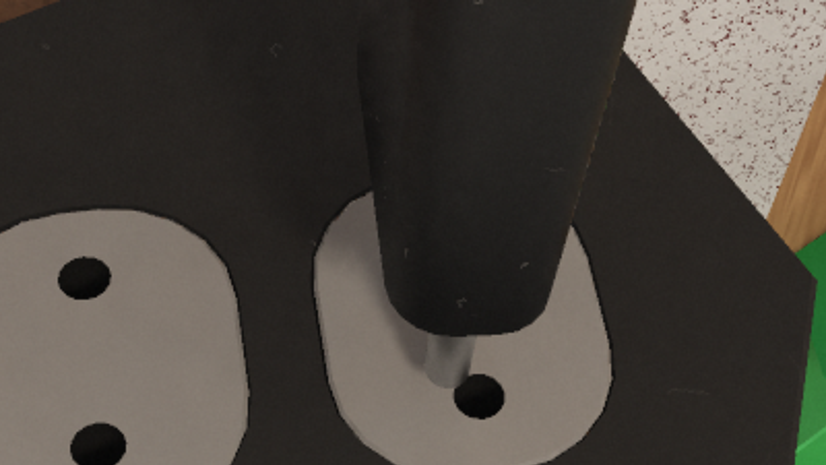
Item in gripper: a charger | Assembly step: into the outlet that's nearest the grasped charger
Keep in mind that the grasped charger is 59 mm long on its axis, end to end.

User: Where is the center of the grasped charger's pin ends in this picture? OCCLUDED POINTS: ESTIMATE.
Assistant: x=434, y=289

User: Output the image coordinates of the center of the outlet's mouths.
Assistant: x=462, y=315

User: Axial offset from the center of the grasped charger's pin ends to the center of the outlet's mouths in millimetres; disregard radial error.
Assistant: 3 mm

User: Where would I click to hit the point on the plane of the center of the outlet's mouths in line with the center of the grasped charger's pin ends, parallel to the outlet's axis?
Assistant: x=434, y=306

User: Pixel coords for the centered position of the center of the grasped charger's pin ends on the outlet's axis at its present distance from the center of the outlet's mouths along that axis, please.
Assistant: x=463, y=298

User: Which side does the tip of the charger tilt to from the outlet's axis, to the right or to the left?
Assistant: Left

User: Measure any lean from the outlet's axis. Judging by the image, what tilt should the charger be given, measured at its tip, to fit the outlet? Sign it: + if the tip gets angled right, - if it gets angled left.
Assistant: 4°

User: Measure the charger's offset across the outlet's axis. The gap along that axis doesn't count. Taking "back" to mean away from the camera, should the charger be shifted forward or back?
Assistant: forward

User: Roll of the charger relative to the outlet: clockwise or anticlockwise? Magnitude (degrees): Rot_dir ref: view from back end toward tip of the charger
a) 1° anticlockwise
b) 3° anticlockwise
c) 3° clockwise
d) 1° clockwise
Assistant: c

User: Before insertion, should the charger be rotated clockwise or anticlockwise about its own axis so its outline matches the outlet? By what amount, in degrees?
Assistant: Anticlockwise, 3°

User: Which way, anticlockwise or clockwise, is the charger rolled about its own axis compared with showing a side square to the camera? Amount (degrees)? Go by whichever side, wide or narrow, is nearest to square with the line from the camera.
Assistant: Anticlockwise, 14°
